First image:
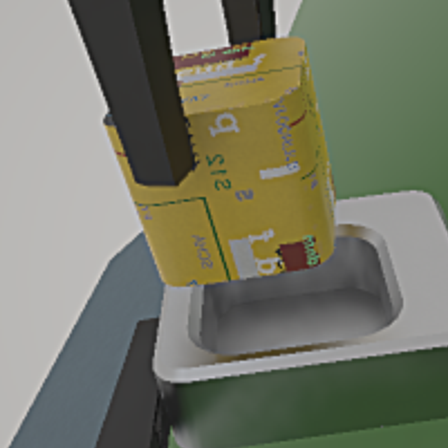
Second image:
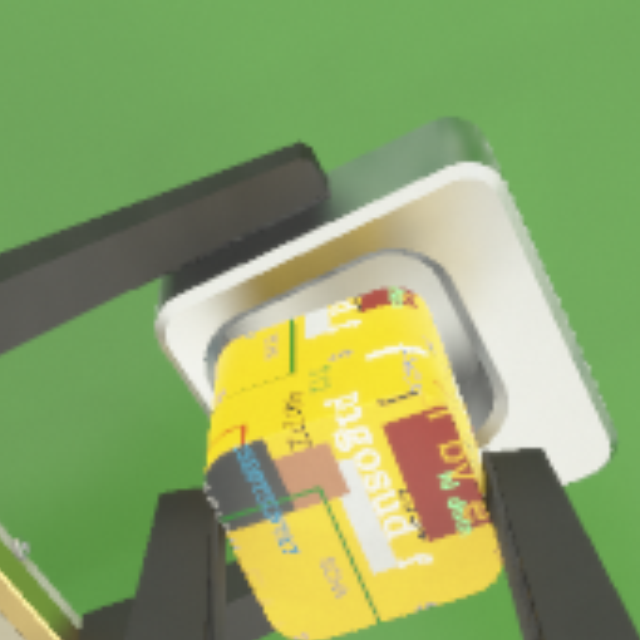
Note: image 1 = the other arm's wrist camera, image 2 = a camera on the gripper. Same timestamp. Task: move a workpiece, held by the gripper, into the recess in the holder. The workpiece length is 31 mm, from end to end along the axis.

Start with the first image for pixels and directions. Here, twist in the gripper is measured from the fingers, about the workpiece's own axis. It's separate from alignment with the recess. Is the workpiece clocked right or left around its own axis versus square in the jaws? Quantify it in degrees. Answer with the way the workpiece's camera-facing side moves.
Right, 14°
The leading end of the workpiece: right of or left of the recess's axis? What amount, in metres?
Left, 0.006 m
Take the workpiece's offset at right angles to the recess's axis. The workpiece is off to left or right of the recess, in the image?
Left
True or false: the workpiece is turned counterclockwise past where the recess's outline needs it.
False
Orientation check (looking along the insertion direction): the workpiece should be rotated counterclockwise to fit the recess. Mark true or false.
True
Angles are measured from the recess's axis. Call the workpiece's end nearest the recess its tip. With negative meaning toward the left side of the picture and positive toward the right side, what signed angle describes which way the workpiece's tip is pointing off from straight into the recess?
+5°
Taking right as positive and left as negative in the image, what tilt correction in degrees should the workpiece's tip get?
-5°
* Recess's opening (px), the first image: [292, 282]
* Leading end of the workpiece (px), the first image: [253, 231]
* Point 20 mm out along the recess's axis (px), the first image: [279, 196]
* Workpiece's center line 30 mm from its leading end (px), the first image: [211, 85]
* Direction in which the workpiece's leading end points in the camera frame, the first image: [0.18, 0.81, 0.56]
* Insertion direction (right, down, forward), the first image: [0.10, 0.82, 0.56]
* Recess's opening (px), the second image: [359, 387]
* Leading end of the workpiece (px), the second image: [347, 405]
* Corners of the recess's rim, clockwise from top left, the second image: [196, 346], [418, 242], [512, 426], [307, 513]
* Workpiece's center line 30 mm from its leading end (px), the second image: [356, 518]
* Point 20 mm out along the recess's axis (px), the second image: [369, 460]
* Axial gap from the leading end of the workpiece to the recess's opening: 0.013 m
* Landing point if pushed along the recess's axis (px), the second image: [341, 359]
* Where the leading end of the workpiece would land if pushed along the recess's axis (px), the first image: [263, 286]
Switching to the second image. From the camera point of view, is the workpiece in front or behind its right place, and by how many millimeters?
In front, 6 mm
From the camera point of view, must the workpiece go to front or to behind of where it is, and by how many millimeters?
To behind, 6 mm
